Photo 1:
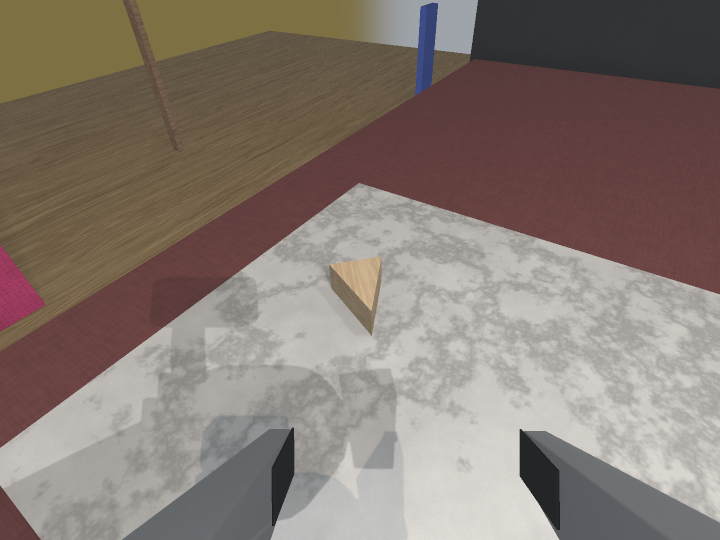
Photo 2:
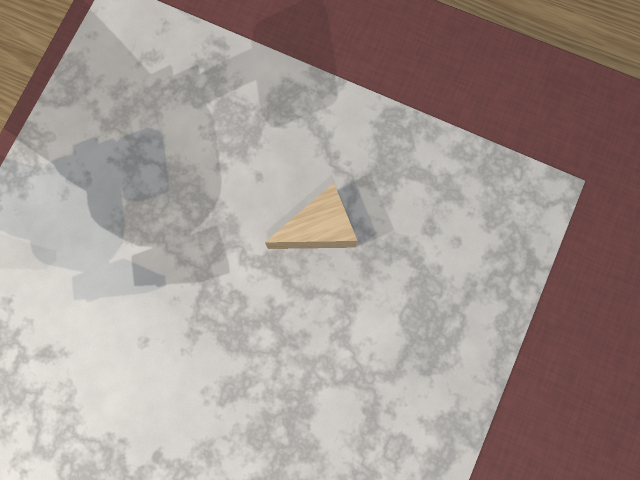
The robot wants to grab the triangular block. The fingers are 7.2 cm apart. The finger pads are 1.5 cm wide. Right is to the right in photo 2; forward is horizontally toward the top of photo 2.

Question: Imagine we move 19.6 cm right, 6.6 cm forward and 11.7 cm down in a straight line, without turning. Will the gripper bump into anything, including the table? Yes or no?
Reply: No
